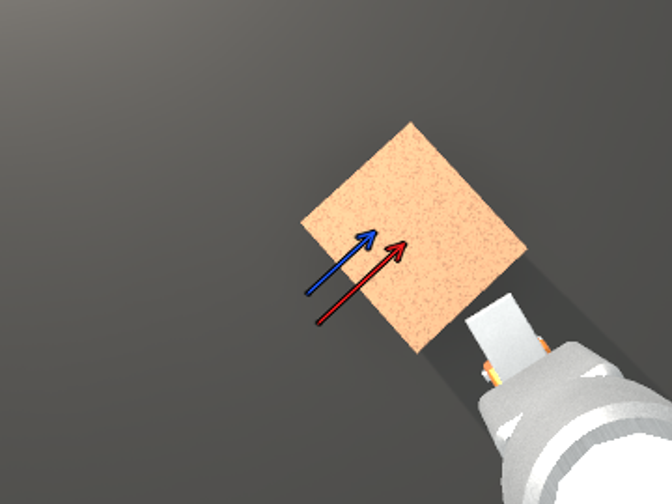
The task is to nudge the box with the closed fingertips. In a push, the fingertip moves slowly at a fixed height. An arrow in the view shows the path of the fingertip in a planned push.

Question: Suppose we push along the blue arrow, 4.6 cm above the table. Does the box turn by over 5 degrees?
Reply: Yes
